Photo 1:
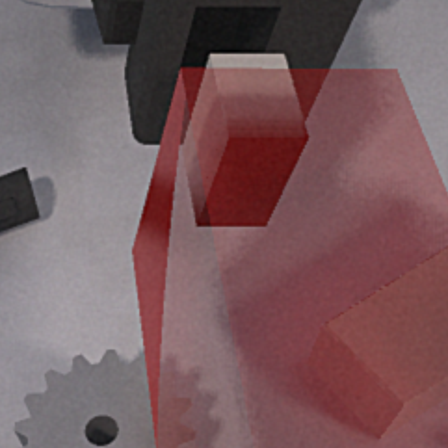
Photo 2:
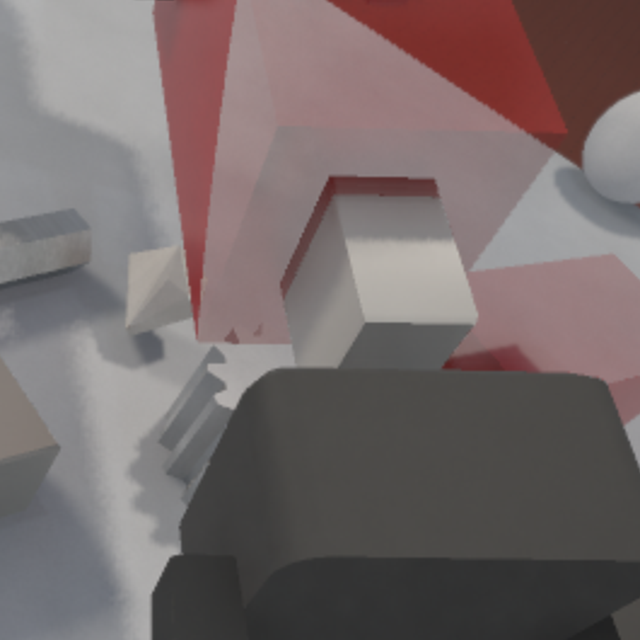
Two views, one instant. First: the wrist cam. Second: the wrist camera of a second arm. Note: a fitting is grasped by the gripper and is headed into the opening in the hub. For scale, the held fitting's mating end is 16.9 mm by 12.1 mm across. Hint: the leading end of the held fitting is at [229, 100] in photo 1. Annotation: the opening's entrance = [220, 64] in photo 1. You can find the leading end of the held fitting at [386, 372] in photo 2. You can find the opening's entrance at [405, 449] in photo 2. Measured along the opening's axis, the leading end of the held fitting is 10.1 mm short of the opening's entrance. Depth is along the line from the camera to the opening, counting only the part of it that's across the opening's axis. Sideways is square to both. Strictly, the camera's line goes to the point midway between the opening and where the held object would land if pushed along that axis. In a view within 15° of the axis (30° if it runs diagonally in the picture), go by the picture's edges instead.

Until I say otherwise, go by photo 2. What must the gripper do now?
It's lined up and straight, so slide it straight in.
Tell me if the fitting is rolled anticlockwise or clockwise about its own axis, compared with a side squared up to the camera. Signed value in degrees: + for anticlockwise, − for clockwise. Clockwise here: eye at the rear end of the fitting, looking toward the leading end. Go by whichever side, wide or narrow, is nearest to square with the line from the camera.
31
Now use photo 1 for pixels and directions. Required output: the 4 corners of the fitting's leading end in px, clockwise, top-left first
[210, 53], [280, 53], [245, 142], [183, 142]
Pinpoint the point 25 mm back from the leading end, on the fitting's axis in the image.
[253, 203]
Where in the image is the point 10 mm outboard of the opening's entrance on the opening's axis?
[228, 100]
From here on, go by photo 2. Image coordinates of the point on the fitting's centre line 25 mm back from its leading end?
[345, 209]
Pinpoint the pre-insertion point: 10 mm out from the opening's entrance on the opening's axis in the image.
[386, 373]
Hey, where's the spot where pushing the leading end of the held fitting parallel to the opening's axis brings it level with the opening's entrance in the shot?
[405, 449]
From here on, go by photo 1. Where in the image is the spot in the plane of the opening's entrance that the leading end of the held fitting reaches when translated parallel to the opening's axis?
[220, 64]
